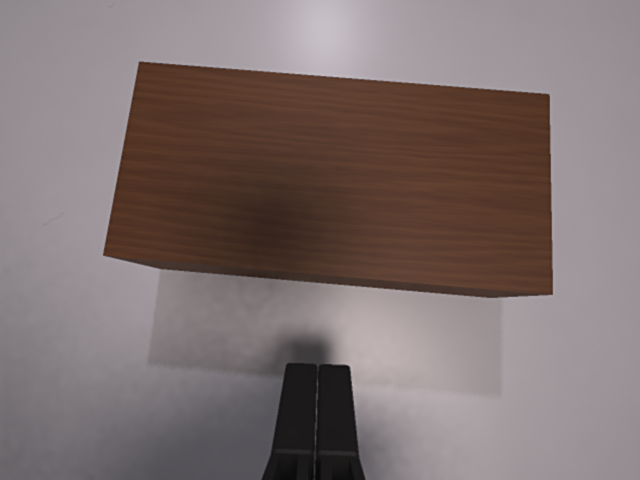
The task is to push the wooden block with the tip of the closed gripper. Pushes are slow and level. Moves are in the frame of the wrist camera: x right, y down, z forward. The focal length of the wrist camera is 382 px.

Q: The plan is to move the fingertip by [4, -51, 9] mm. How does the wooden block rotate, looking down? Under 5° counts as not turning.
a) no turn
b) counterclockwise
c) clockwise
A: a
